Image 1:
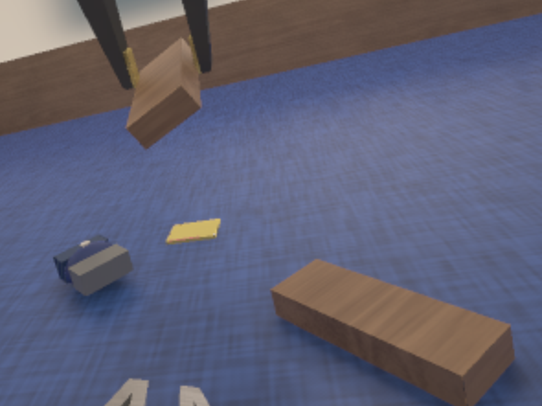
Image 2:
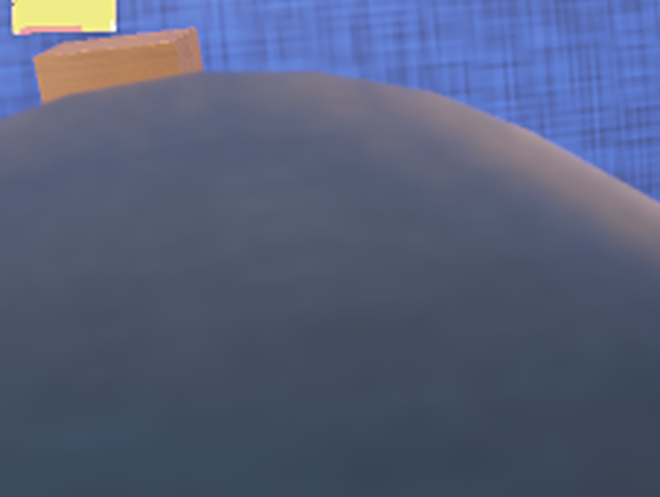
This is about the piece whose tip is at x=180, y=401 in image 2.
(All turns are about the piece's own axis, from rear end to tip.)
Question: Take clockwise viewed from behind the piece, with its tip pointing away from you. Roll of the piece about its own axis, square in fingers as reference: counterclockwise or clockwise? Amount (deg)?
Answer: clockwise, 25°
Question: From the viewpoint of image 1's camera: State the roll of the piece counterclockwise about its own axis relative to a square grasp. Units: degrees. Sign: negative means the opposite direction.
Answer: 25
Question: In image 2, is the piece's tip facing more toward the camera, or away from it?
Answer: away
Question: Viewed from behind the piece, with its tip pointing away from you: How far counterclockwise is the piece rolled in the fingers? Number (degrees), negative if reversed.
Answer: -25
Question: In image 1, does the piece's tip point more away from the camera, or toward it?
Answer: toward
